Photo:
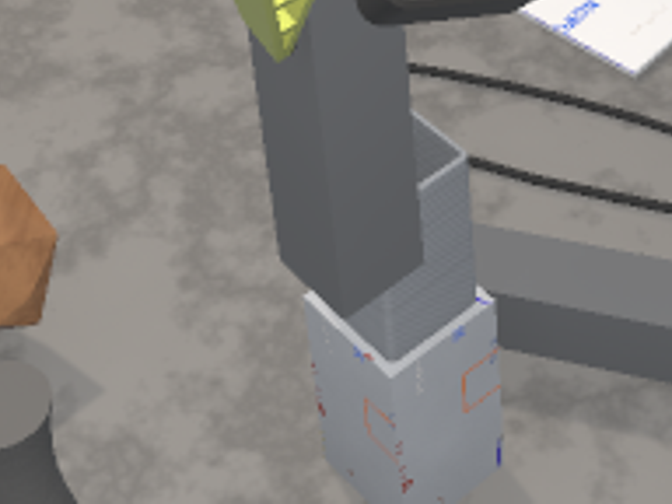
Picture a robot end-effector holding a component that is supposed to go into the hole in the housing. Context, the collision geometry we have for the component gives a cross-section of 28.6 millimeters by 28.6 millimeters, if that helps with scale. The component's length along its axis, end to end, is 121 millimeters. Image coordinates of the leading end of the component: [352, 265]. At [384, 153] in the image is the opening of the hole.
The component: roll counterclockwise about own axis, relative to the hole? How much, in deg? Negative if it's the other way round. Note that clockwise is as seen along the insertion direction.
0
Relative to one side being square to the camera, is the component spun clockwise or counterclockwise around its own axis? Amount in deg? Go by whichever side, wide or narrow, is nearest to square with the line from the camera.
34° counterclockwise
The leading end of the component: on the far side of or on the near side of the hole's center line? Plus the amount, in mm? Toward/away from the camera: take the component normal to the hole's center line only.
41.7 mm to the near side
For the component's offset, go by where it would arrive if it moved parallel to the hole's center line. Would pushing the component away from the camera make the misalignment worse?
No
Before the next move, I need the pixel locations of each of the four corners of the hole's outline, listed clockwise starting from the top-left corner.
[307, 152], [391, 97], [462, 154], [377, 212]
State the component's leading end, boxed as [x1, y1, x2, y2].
[286, 214, 418, 318]
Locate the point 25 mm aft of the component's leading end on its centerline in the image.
[345, 201]
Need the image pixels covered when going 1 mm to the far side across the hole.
2.5
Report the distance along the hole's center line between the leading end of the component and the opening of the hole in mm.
1.0 mm
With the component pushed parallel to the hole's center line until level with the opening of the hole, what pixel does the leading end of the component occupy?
[352, 267]
